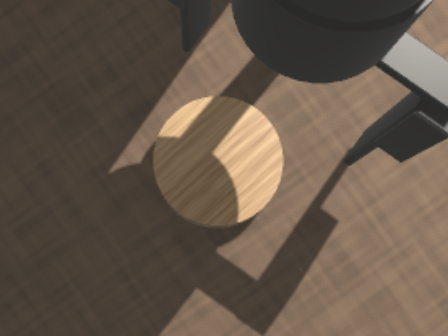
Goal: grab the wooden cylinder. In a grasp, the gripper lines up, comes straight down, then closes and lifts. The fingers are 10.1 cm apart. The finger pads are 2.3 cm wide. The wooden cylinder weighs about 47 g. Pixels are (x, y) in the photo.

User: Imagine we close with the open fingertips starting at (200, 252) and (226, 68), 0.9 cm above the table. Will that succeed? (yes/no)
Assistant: yes
